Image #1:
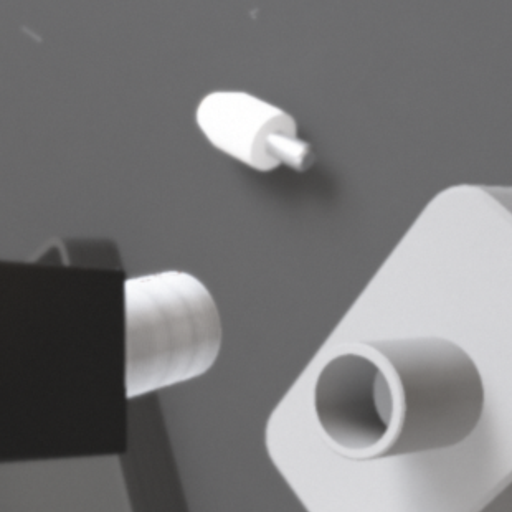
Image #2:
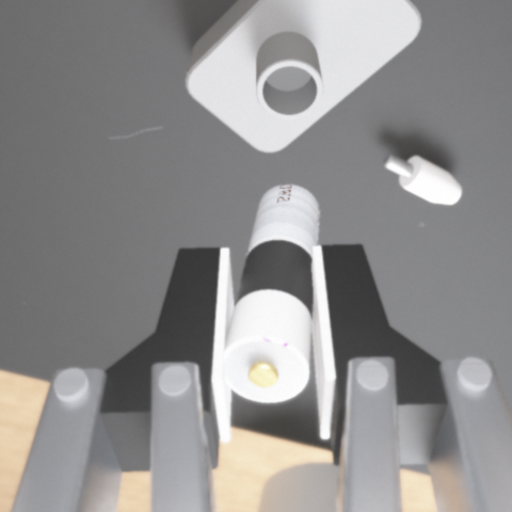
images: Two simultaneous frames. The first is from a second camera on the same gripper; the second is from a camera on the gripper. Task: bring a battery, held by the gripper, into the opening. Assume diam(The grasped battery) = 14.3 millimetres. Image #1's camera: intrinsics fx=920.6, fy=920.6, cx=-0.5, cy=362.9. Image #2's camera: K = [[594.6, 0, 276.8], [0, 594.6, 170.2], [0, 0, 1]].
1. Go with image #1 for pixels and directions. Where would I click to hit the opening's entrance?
[351, 401]

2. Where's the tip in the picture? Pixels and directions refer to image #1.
[180, 324]

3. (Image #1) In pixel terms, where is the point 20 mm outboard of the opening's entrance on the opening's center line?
[255, 413]

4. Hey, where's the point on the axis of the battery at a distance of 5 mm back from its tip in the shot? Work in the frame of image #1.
[154, 331]

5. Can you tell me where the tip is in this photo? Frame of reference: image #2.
[289, 210]

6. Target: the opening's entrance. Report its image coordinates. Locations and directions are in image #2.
[289, 91]

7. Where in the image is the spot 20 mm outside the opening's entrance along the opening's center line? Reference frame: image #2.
[293, 130]

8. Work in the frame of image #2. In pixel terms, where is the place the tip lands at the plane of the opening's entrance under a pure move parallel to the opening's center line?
[284, 133]

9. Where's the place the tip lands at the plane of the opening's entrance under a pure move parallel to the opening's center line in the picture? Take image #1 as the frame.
[355, 315]

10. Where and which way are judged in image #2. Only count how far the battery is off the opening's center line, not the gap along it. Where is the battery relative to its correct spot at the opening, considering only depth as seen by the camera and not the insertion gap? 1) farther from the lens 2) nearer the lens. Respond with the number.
1

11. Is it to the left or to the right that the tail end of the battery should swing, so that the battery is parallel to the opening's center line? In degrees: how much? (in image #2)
right, 6 degrees

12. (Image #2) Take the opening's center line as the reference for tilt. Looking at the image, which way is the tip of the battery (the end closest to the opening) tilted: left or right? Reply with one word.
right

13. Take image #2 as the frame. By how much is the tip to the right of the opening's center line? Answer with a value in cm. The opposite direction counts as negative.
-0.2

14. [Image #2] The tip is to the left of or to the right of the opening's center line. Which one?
left

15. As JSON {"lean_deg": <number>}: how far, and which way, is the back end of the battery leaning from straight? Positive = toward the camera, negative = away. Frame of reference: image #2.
{"lean_deg": 9}

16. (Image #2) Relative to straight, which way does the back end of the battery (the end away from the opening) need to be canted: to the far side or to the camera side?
Far side

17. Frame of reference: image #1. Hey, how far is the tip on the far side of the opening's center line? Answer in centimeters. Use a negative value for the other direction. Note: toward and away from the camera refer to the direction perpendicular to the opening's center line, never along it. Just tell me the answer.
-0.2

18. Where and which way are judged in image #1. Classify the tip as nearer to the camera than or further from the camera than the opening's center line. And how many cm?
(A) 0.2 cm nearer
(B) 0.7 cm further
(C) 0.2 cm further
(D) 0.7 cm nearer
A

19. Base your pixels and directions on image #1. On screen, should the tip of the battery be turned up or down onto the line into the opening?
down

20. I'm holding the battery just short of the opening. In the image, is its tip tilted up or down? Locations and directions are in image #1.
Up

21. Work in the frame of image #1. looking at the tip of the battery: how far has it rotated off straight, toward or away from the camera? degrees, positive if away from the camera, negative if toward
+6°

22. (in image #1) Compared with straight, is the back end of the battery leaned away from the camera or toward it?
Toward the camera

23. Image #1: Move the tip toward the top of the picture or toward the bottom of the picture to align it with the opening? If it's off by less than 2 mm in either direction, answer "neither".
down
